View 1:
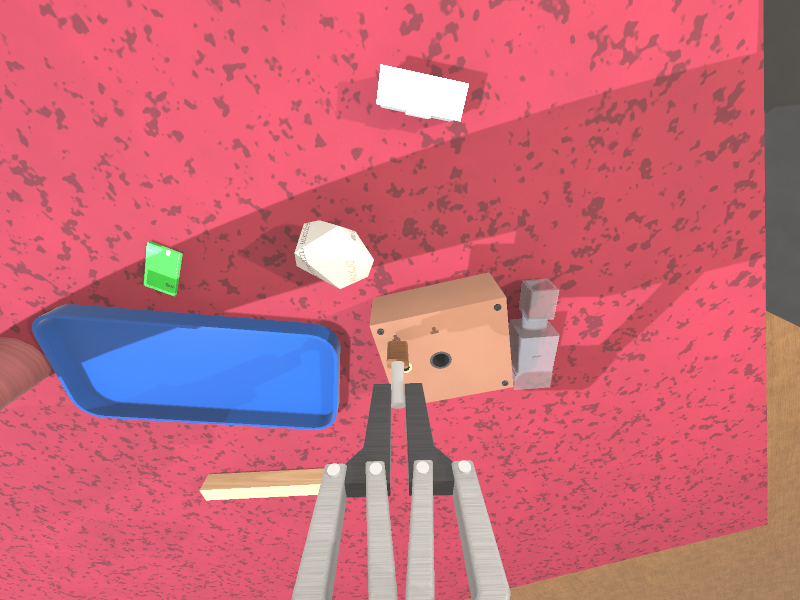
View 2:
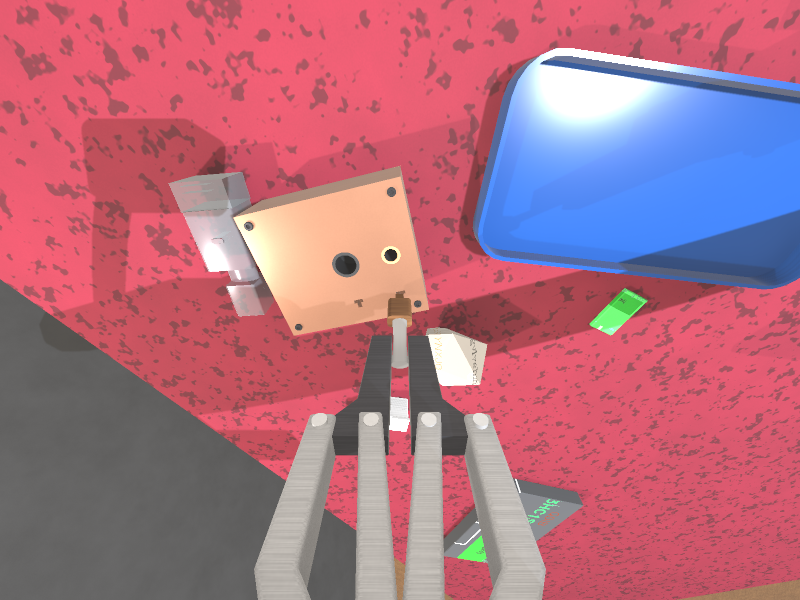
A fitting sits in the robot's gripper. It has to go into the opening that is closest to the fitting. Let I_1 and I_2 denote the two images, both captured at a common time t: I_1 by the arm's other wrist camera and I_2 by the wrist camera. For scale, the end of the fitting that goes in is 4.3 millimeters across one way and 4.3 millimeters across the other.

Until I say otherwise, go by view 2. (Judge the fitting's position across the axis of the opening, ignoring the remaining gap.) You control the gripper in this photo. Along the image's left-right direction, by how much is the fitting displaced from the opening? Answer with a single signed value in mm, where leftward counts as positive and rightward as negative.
+1.0 mm
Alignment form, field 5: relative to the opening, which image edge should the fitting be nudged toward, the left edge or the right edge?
Right edge
